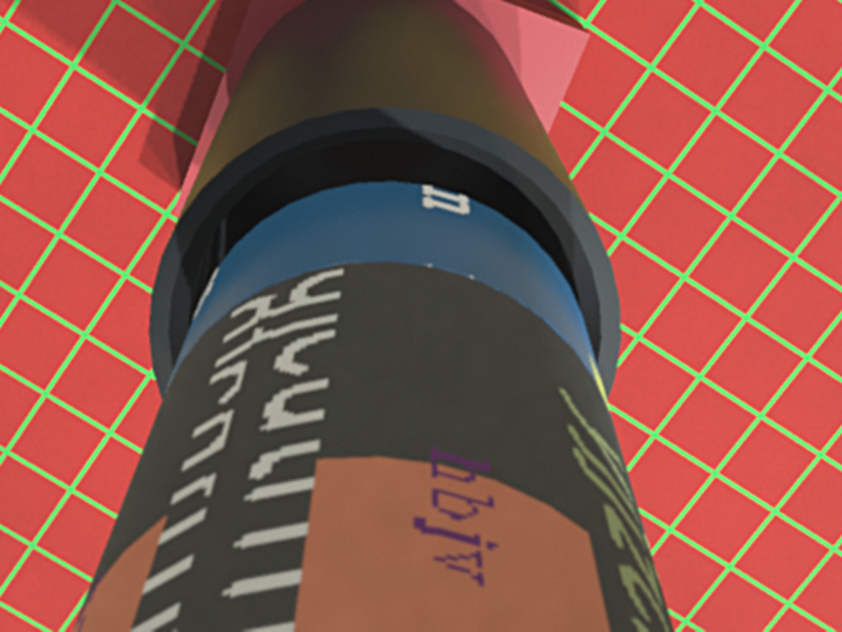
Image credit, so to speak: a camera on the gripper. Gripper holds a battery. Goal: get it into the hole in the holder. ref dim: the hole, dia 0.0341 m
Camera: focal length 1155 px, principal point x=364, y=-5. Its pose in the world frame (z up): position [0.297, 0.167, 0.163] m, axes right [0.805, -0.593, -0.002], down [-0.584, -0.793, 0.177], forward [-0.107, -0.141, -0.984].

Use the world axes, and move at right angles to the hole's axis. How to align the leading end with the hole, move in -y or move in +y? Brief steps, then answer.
Move right ≈ -0.2 mm, along [0.83, -0.56, 0.00]
Move away from the camera ≈ -1.0 mm, along [-0.56, -0.83, 0.00]
y: -0.2 × -0.56 + -1.0 × -0.83 = 0.9 mm
Answer: +y

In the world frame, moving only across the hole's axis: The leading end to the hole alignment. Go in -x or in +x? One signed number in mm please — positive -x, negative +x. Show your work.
Move right ≈ -0.2 mm, along [0.83, -0.56, 0.00]
Move away from the camera ≈ -1.0 mm, along [-0.56, -0.83, 0.00]
x: -0.2 × 0.83 + -1.0 × -0.56 = 0.4 mm
Answer: -0.4

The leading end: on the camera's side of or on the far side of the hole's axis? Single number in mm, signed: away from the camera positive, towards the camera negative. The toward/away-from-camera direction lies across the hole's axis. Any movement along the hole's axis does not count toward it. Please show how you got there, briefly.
Leading end at x=388, y=368, hole at x=384, y=335
Gap along the axis ≈ 3.7 mm
Pushed straight in, it lands at x=387, y=347
Its miss has a component of 11.3 px away from the camera
Scale that way ≈ 10.87 px/mm
Offset = 11.3 / 10.87 = 1.0 mm
Answer: 1.0

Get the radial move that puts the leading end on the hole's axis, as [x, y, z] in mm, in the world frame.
[0.4, 1.0, 0.0]

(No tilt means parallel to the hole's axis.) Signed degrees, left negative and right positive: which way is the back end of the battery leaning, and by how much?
-2°

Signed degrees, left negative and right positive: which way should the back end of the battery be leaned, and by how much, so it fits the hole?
+2°

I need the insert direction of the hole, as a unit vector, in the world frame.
[0.00, 0.00, -1.00]

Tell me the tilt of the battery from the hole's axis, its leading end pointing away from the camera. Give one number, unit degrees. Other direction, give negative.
-2

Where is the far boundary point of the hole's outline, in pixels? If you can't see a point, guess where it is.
x=391, y=515

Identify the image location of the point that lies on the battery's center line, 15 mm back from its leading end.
x=383, y=481

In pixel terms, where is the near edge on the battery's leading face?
x=381, y=180

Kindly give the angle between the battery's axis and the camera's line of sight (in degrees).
30

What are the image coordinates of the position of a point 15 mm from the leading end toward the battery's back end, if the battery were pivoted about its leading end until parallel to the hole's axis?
x=392, y=474
